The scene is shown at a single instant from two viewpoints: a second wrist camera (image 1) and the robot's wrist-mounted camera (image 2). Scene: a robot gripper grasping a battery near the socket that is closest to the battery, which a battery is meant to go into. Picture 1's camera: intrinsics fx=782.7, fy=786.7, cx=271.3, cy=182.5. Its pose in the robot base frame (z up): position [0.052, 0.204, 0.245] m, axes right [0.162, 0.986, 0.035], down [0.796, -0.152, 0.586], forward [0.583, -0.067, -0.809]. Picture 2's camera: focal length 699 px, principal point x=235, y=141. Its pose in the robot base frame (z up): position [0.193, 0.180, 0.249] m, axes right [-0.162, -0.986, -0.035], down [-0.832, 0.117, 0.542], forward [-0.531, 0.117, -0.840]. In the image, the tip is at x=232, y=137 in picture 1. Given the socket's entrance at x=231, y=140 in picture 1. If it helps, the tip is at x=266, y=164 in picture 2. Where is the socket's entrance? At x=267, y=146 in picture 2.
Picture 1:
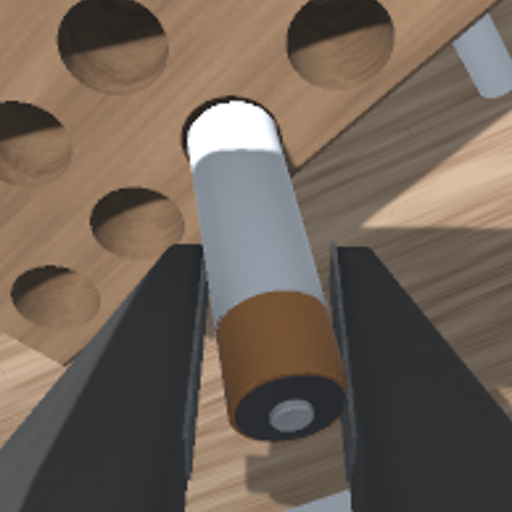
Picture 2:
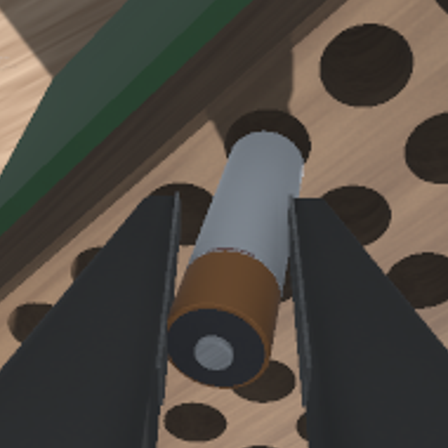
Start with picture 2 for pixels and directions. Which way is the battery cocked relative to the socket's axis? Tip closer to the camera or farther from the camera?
farther
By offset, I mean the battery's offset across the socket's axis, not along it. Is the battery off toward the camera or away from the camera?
away from the camera
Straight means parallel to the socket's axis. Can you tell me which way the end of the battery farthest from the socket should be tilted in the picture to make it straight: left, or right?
Right
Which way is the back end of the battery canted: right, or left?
It's canted left.
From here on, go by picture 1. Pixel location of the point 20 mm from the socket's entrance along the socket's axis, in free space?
x=230, y=216
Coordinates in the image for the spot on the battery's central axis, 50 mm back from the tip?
x=290, y=410
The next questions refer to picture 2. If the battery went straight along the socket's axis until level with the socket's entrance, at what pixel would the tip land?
x=266, y=156
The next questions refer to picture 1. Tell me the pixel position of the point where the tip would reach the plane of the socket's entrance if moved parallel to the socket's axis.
x=232, y=128
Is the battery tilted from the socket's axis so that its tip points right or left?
left
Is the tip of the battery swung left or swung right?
It's swung left.
